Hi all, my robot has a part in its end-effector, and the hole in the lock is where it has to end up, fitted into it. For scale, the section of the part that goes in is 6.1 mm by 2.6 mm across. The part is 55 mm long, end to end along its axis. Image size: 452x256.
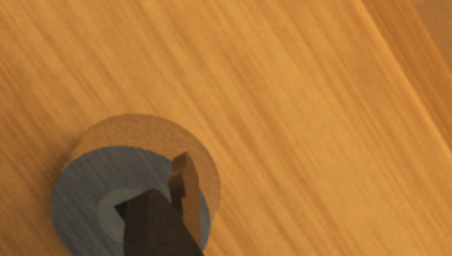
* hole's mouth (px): (129, 216)
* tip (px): (182, 158)
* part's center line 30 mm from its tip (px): (183, 249)
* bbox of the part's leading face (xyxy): [173, 150, 192, 166]
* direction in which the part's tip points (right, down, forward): [0.00, -0.43, 0.90]
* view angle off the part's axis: 25.9°
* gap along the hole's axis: 8.7 mm
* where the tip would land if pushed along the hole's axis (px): (191, 133)
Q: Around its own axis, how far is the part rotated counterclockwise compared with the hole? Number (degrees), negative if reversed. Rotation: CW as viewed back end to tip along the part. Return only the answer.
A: -3.1
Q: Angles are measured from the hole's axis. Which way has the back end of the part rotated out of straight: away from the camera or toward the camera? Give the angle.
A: Toward the camera, 7.3°
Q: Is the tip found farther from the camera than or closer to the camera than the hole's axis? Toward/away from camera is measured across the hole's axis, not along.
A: closer
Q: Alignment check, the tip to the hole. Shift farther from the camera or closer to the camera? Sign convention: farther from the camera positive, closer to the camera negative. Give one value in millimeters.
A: 20.8
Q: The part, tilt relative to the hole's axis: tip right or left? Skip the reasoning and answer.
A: left
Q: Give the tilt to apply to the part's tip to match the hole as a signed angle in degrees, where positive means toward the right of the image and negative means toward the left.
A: +8.2°
